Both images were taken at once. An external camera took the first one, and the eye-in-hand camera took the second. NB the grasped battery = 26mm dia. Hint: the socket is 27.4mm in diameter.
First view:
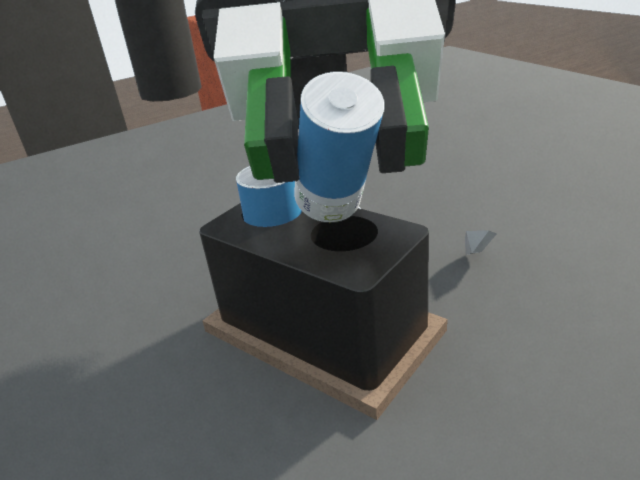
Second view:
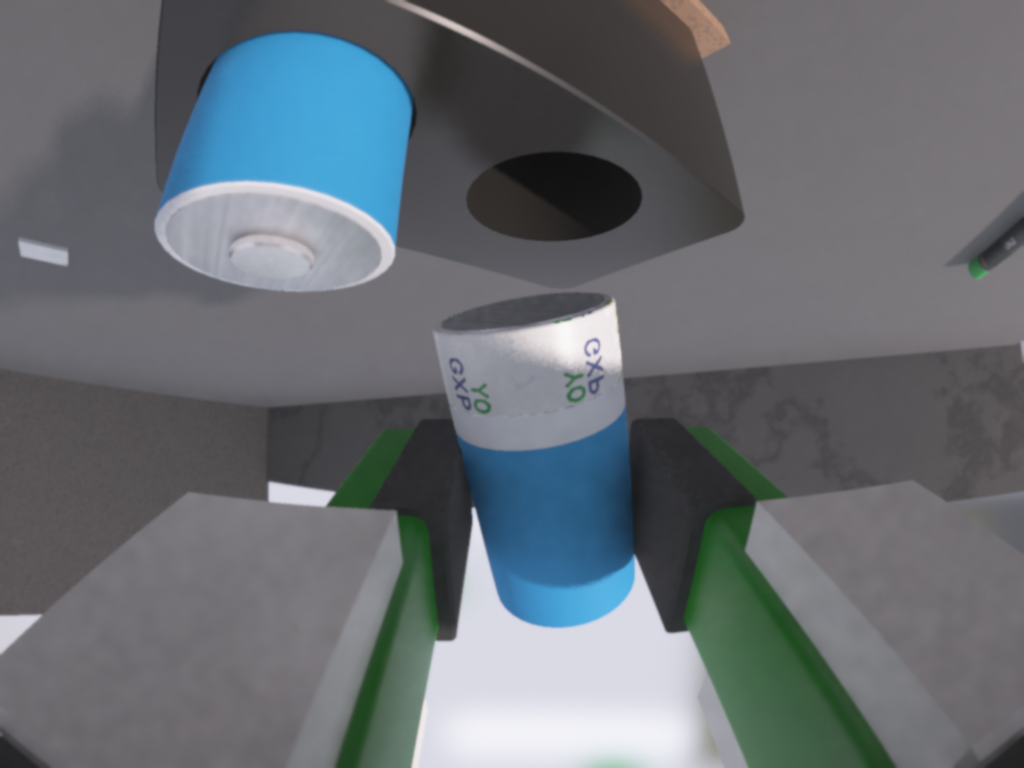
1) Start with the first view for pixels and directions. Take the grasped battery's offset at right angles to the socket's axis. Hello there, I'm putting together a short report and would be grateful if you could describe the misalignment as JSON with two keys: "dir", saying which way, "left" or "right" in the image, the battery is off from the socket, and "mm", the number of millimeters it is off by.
{"dir": "left", "mm": 5}
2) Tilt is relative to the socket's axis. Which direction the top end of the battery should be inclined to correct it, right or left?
It should be inclined to the left.
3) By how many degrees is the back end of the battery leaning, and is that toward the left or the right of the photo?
9°, toward the right.
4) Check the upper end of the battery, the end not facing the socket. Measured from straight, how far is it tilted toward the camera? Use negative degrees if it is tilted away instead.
27°
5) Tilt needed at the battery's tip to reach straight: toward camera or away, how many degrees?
Toward, 27°
